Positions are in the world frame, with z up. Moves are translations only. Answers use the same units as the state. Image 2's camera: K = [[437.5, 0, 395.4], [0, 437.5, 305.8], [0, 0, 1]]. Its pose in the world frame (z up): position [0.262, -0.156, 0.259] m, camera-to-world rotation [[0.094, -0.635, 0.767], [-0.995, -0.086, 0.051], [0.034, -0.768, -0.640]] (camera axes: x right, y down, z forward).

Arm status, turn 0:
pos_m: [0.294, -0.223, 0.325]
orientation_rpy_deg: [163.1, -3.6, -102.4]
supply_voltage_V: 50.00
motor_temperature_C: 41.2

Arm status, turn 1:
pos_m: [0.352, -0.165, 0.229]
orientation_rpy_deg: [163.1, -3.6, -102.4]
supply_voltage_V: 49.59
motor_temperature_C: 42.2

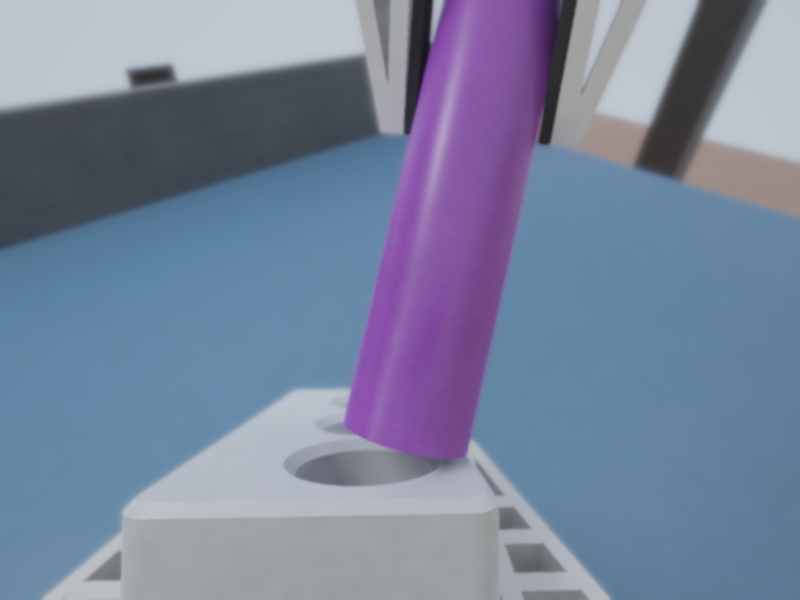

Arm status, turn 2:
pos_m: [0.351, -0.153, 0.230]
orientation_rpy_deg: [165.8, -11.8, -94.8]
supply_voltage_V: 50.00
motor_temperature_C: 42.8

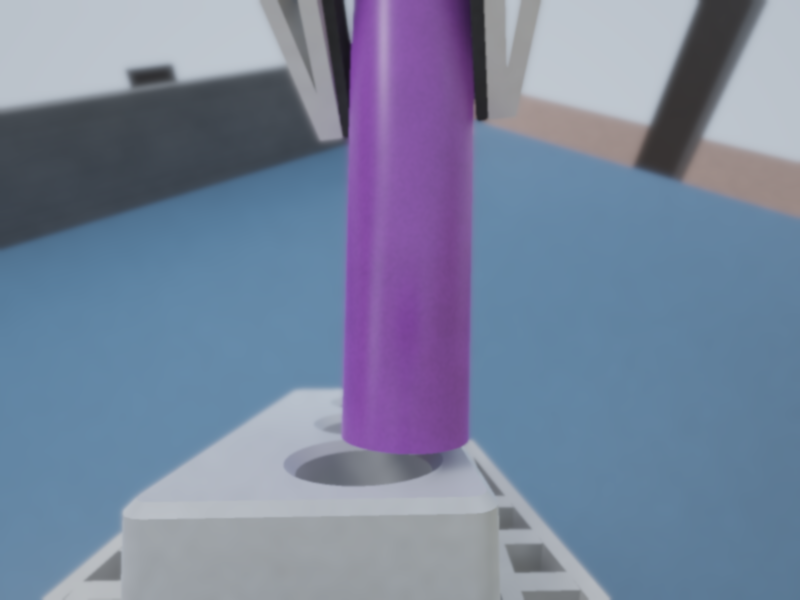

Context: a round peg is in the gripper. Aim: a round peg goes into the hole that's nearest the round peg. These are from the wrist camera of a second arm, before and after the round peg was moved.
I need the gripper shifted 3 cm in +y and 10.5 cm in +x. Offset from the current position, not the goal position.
[0.105, 0.030, 0.000]
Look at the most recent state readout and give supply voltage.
50.00 V
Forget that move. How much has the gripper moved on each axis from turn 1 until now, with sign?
[-0.001, 0.012, 0.001]
